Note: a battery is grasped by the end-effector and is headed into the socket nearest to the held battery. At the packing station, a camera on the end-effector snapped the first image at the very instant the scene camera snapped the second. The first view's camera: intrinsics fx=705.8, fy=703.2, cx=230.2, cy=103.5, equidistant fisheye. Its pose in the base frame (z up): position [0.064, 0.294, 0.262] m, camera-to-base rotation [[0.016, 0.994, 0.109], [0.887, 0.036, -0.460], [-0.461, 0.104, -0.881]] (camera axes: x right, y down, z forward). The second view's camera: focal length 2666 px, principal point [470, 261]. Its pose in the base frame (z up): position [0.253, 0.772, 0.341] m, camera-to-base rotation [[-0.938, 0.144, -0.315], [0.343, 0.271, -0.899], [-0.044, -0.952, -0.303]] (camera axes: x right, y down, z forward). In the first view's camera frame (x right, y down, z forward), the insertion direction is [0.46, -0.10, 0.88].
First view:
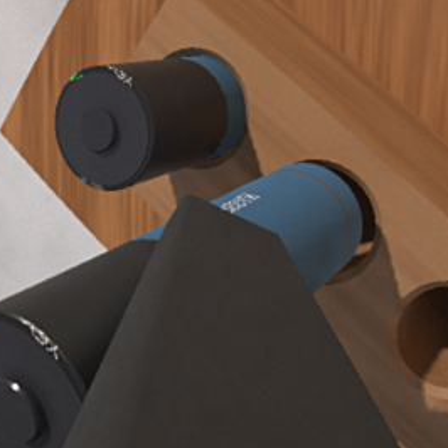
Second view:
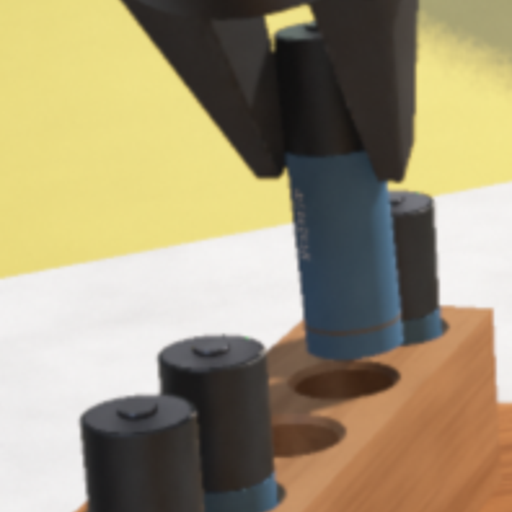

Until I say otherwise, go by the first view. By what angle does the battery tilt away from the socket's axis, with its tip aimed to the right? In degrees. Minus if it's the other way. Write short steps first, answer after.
Tip at [307, 219]
50 mm back along its center line: [138, 333]
If it were straight, that would be at [149, 324]
The difference has a component of 12.5 px to the left
At about 7.23 px/mm, that's 12.5 / 7.23 = 1.7 mm
Its rear end leans asin(1.7 / 50) = 2° that way, so its tip points to the right
=> 2
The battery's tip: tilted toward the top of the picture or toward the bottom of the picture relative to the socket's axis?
up
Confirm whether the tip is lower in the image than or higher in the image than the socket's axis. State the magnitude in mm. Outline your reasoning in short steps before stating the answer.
Tip at [307, 219], socket at [318, 223]
Gap along the axis ≈ 7.6 mm
Pushed straight in, it lands at [321, 209]
Its miss has a component of 14.1 px toward the top of the picture
Scale that way ≈ 5.09 px/mm
Offset = 14.1 / 5.09 = 2.8 mm
=> higher, 2.8 mm
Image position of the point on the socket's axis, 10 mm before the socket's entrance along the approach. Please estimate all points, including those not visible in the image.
[298, 237]
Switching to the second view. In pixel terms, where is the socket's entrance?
[343, 379]
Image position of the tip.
[354, 345]
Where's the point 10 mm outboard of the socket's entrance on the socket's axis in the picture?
[341, 336]
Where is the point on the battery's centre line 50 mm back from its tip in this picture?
[331, 121]
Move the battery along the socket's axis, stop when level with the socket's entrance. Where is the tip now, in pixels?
[356, 378]
